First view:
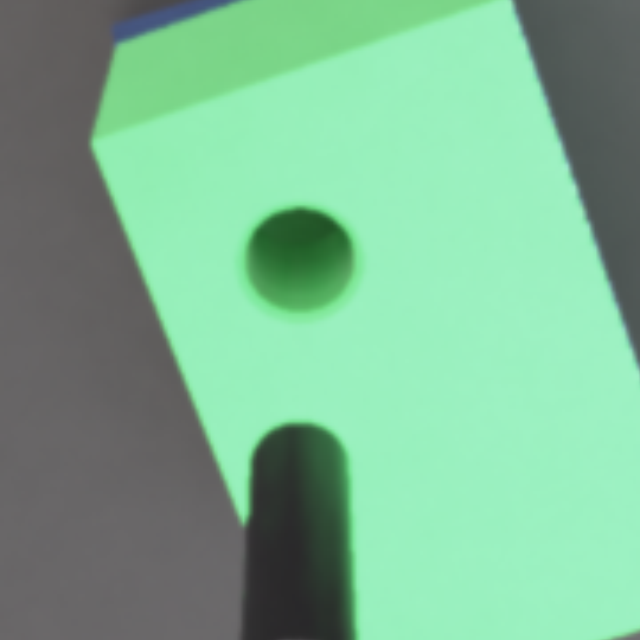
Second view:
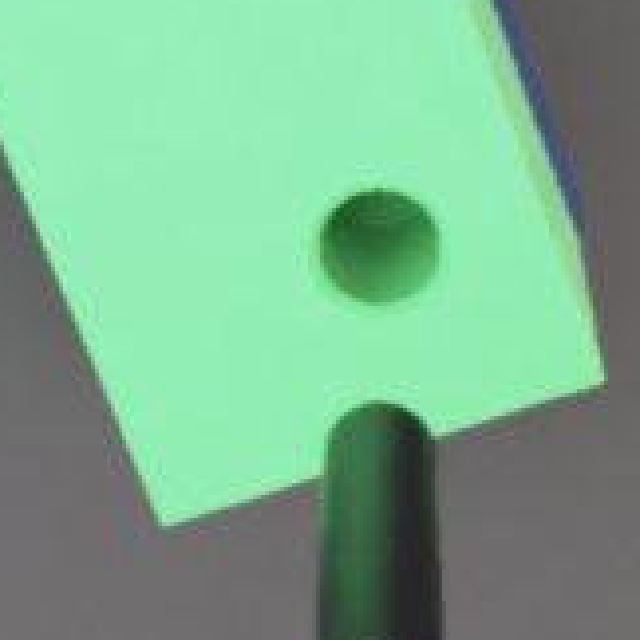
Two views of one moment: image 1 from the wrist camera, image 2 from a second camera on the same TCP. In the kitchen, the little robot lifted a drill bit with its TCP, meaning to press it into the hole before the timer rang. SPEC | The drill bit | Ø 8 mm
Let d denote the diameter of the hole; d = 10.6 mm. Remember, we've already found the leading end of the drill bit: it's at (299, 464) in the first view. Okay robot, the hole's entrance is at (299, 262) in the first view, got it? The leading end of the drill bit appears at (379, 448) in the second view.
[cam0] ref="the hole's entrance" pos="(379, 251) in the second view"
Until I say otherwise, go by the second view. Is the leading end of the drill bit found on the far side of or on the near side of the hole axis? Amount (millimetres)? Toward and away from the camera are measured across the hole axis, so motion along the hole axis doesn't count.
1.2 mm to the near side

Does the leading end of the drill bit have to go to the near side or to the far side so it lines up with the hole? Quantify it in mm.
1.2 mm to the far side
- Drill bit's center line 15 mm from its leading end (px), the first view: (299, 545)
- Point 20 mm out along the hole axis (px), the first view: (300, 337)
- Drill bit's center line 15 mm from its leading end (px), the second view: (379, 539)
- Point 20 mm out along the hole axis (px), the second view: (379, 336)
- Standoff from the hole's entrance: 45.1 mm
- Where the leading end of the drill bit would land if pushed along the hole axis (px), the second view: (380, 237)
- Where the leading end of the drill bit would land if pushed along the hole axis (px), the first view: (299, 275)
